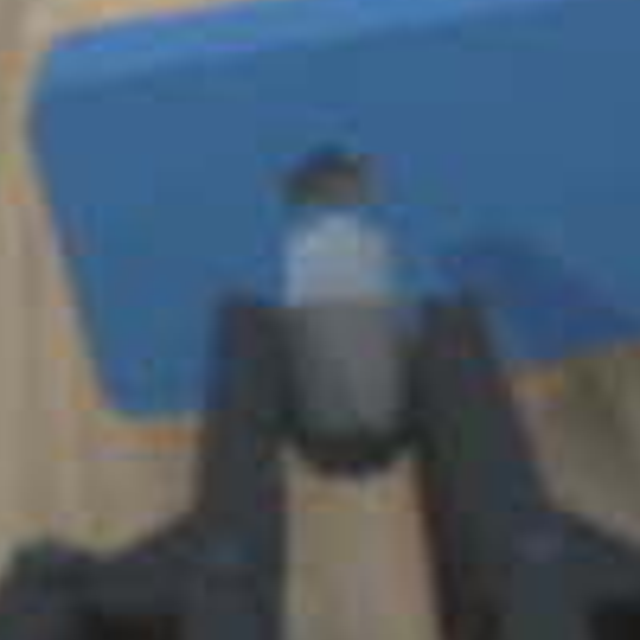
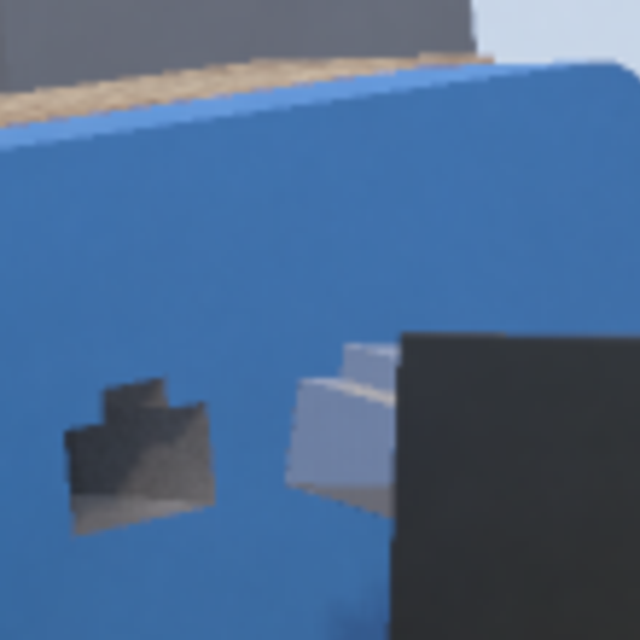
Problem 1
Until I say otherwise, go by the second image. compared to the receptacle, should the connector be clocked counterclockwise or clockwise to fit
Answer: counterclockwise
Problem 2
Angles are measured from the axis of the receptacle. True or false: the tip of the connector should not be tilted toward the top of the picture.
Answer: True
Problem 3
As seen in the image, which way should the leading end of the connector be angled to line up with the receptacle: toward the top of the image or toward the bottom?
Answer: bottom
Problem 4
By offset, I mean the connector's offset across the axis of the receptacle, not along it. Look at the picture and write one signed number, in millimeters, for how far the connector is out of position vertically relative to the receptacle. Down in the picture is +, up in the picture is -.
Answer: -3.3 mm
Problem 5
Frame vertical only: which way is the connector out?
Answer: Toward the top
